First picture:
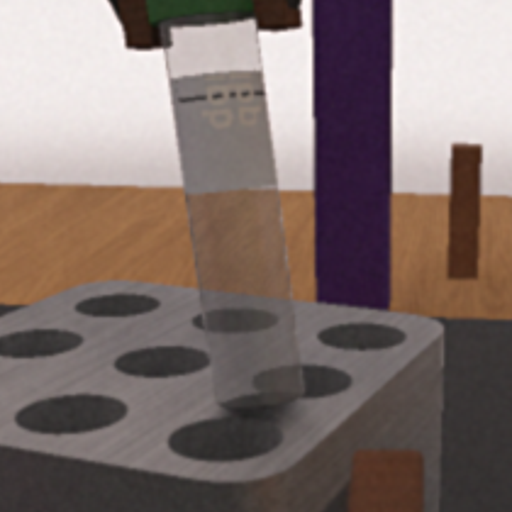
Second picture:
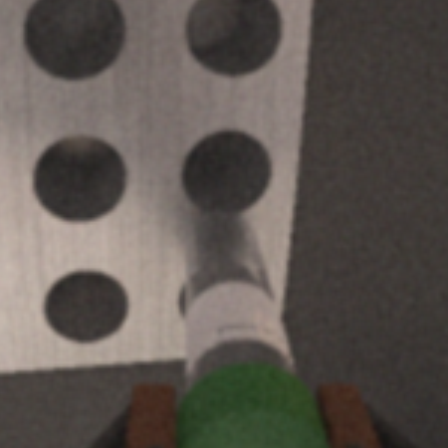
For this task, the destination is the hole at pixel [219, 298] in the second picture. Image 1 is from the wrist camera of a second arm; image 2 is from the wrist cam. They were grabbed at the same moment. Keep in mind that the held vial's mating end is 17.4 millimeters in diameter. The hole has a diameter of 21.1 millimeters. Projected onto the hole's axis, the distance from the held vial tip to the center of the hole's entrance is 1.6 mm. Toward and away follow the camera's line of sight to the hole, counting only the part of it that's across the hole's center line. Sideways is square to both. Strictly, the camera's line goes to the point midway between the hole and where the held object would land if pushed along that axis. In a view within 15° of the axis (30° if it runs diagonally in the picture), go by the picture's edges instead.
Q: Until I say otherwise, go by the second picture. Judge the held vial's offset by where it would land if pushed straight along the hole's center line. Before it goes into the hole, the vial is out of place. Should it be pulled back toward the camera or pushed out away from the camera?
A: Pushed out

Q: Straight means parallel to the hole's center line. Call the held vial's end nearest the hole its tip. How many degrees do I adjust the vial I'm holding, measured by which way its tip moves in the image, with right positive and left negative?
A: -6°

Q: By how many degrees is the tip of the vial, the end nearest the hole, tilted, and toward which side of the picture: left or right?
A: 6° to the right

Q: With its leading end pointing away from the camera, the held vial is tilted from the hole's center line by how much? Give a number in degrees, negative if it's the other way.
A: 8

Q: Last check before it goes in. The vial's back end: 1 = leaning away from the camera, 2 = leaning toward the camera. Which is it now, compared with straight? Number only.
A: 2
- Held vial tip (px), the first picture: [260, 400]
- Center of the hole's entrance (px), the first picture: [225, 438]
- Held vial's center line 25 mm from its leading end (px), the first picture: [243, 274]
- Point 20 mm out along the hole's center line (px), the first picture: [221, 334]
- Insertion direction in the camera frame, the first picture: [-0.02, 0.93, 0.36]
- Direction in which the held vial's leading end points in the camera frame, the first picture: [0.10, 0.97, 0.23]
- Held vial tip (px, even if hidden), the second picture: [221, 244]
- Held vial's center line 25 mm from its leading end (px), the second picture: [227, 288]
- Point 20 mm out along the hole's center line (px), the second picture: [237, 343]
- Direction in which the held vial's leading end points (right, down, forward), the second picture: [0.00, -0.51, 0.86]
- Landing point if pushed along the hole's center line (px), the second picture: [219, 241]
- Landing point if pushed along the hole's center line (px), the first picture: [261, 408]
